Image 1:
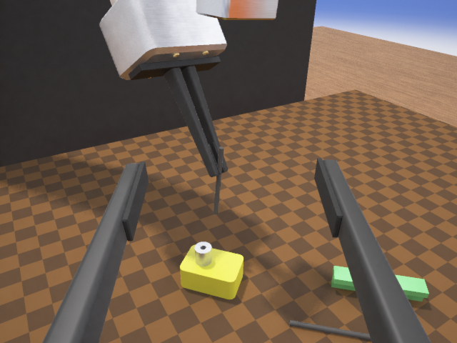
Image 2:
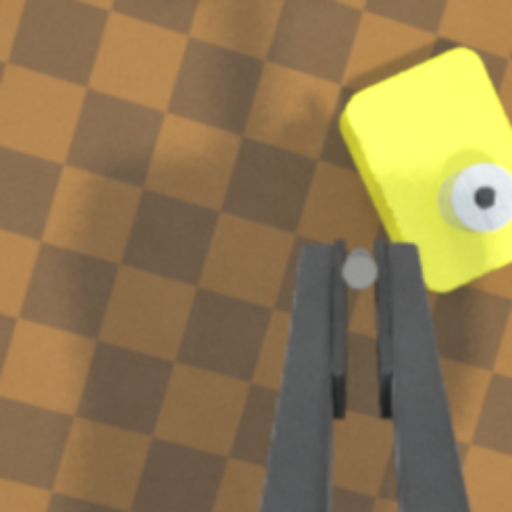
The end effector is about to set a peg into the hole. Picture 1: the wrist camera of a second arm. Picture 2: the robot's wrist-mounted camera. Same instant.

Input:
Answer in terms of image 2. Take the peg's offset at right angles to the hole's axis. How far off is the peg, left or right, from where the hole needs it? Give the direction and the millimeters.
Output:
30.2 mm left
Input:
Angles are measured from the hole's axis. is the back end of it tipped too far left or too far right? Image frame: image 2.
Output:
left
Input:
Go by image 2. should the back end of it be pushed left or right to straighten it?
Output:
right
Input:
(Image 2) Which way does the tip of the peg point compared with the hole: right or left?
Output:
Right
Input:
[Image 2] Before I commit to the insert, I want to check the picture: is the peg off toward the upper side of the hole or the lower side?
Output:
It's off toward the lower side in the picture.
